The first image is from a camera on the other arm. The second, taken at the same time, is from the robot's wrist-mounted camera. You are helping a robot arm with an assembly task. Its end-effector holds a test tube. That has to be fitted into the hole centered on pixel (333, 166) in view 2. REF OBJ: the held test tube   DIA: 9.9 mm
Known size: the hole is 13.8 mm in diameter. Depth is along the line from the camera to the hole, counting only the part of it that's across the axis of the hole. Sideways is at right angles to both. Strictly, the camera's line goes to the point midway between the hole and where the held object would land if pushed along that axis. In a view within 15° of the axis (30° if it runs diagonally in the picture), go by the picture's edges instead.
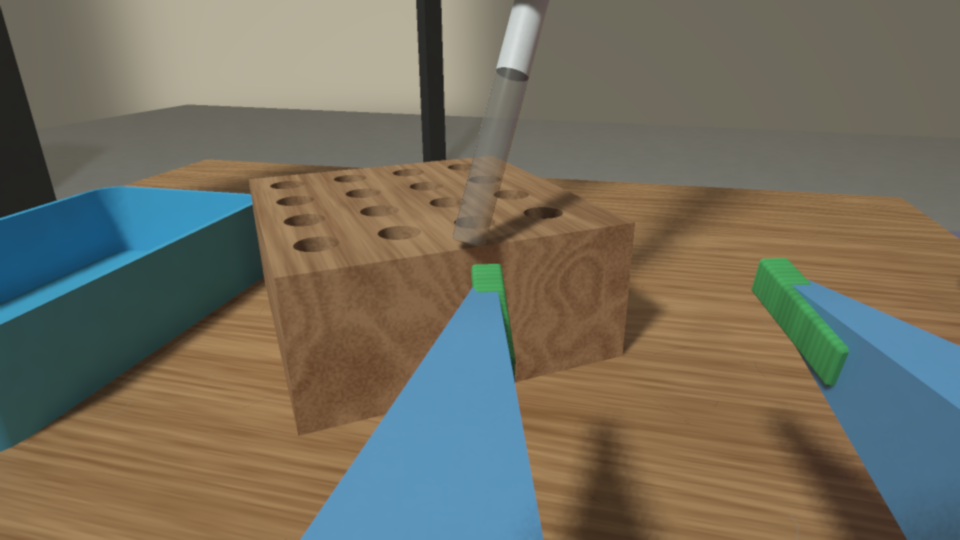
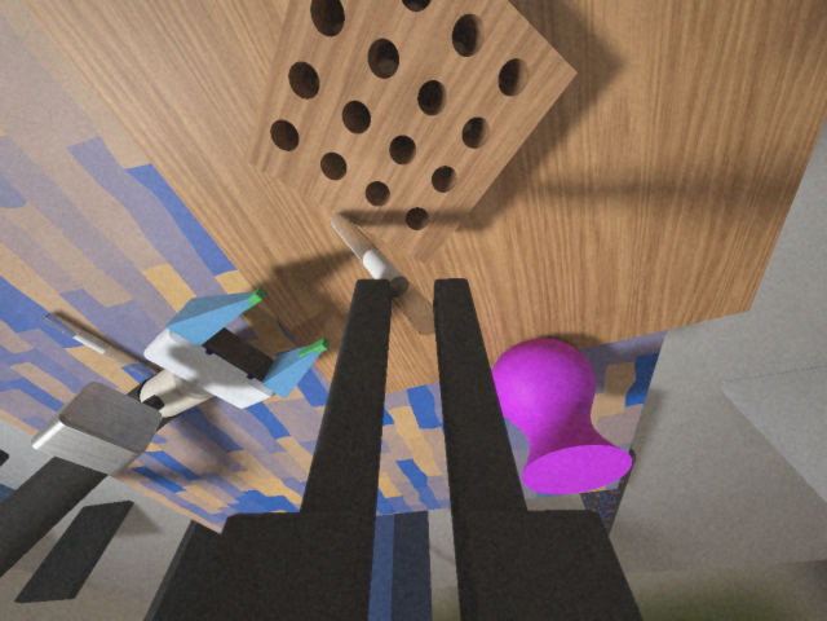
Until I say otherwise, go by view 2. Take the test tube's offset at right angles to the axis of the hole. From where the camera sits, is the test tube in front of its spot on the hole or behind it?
behind
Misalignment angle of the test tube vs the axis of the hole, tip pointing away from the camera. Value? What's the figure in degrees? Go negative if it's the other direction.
+17
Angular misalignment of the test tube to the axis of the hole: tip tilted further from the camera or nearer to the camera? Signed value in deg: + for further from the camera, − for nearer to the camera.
+17
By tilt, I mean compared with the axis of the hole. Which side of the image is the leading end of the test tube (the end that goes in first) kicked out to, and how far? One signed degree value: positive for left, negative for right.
22°
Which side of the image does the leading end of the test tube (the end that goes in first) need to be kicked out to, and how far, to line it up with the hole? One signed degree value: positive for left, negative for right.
-22°
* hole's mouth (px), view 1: (399,232)
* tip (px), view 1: (467,243)
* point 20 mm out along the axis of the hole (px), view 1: (395,170)
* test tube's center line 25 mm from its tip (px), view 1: (489,161)
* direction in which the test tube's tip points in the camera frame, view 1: [-0.25, 0.97, -0.02]
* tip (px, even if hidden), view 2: (338,219)
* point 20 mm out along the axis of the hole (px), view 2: (325,177)
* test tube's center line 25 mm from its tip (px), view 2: (353,236)
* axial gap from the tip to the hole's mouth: 2 mm
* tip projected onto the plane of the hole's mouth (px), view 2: (339,218)
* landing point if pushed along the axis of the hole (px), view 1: (468,250)
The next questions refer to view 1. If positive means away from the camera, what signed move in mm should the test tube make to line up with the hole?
+19 mm
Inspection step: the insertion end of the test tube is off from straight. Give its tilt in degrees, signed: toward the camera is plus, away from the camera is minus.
22°
